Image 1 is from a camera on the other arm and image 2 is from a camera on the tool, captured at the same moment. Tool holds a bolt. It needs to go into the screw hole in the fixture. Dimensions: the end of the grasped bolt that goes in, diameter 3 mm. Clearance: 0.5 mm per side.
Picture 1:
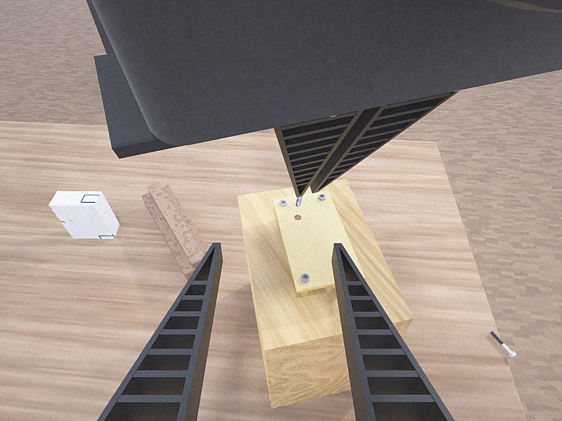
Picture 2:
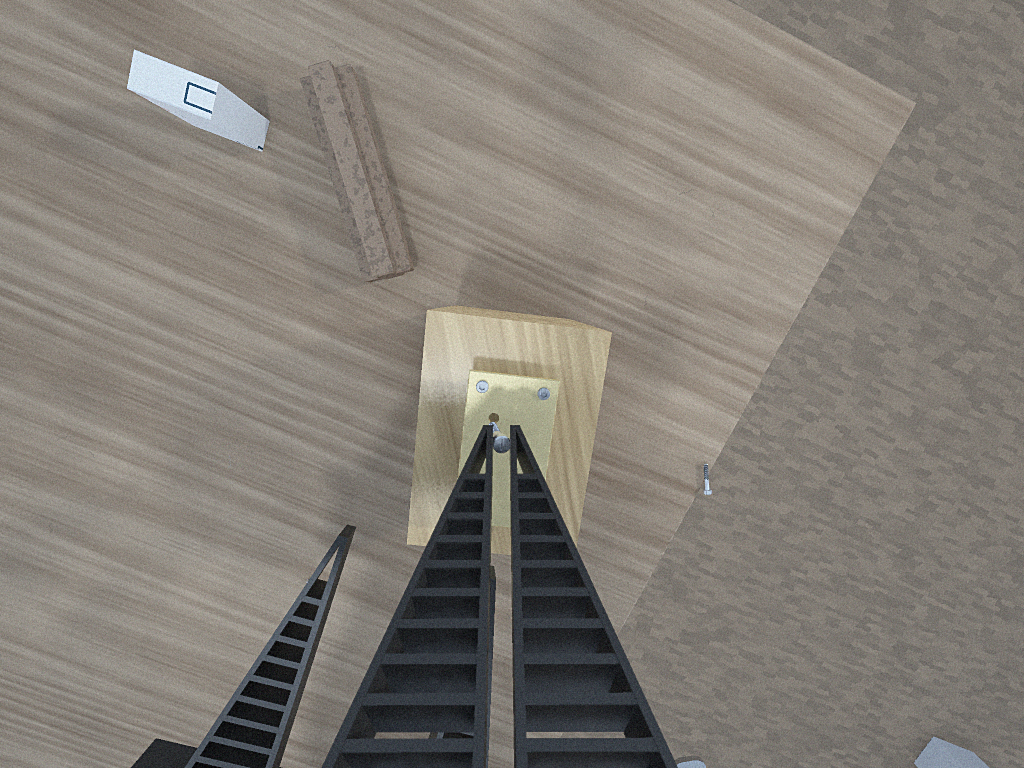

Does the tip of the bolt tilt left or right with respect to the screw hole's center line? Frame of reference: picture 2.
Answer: left
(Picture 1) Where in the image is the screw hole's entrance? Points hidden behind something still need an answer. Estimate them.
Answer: (297, 217)
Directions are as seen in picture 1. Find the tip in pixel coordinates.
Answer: (297, 205)
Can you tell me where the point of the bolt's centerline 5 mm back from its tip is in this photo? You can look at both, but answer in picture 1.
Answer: (299, 198)
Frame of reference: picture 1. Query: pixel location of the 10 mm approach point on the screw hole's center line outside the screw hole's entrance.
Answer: (298, 205)
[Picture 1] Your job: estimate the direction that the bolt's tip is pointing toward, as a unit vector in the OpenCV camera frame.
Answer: [-0.15, 0.69, 0.71]
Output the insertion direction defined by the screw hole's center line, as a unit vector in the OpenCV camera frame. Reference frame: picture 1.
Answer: [0.01, 0.67, 0.75]
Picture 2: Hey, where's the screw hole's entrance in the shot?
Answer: (493, 418)
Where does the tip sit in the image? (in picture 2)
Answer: (492, 425)
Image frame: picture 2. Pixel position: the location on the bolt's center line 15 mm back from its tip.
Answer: (499, 438)
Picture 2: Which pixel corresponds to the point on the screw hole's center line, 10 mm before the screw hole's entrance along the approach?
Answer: (493, 425)
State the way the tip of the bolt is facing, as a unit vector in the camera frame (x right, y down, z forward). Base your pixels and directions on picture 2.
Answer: [-0.17, -0.19, 0.97]
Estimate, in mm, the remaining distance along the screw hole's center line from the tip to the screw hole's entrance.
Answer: 10.2 mm
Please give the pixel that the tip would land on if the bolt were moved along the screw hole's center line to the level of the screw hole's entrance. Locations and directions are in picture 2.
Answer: (492, 418)
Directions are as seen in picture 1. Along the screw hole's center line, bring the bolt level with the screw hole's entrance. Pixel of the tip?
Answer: (297, 217)
